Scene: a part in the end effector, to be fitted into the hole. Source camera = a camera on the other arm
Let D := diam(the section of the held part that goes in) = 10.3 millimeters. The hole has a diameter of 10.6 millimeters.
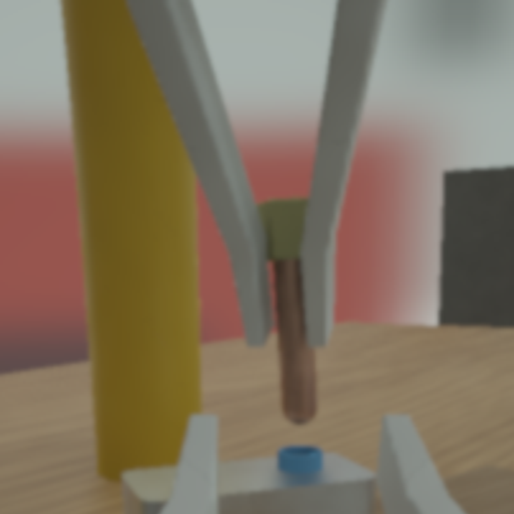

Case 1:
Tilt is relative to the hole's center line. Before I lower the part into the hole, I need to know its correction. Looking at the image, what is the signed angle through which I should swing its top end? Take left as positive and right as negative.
-3°
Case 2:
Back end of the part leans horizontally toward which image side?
Left
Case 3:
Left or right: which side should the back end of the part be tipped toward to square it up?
Right
